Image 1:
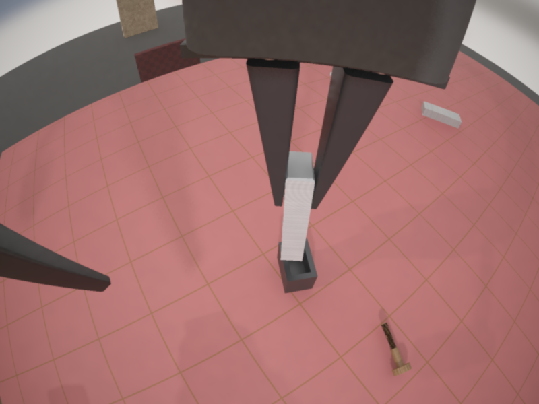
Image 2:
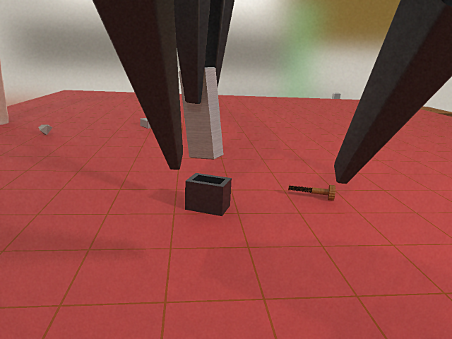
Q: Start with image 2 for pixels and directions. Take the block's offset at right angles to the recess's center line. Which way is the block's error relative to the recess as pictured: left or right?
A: Left
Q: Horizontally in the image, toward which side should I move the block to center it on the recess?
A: The right.
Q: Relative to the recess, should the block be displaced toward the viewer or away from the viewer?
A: Away from the viewer
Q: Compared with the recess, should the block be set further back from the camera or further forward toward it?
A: Further back
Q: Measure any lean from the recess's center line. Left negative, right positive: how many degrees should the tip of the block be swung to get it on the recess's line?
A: -7.3°
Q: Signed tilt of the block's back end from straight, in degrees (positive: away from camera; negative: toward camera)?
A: +3.0°
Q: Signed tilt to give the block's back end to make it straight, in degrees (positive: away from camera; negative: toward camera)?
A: -3.0°
